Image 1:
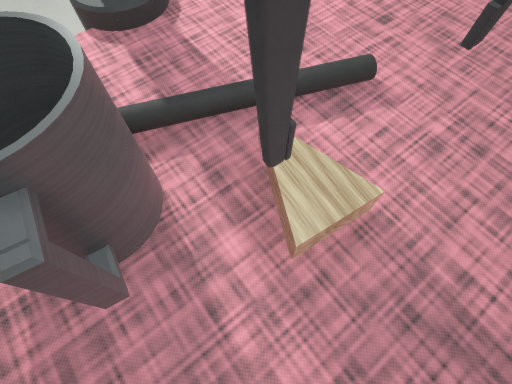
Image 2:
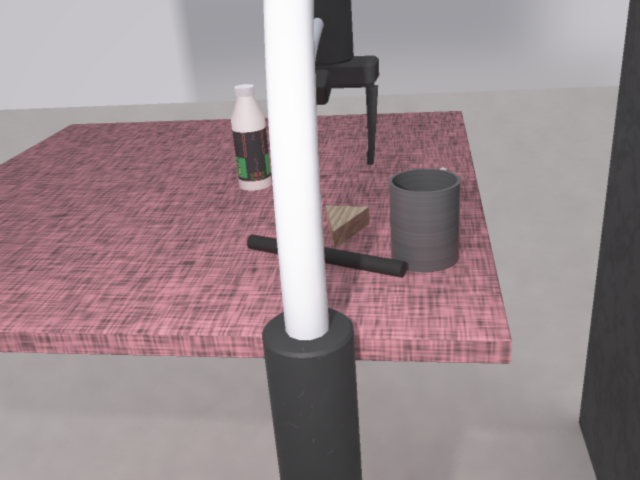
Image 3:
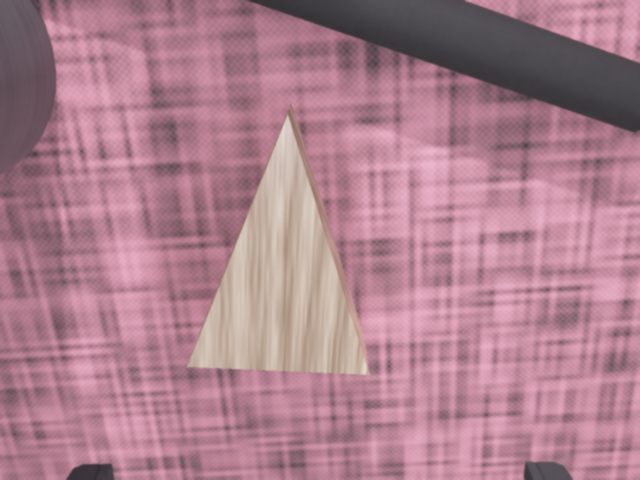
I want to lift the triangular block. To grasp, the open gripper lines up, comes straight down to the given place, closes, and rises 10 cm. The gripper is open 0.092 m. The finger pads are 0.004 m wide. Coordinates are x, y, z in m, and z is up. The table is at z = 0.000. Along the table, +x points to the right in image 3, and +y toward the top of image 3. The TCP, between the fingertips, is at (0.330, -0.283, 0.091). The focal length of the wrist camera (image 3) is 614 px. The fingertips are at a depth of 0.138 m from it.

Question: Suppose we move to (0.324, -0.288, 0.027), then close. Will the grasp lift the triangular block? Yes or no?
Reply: No

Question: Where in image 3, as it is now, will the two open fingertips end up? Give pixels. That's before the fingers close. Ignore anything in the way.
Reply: (160, 345) and (443, 343)

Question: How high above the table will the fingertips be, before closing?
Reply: 0.027 m

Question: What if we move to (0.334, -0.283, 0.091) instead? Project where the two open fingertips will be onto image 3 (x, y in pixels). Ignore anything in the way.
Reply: (134, 470) and (544, 468)
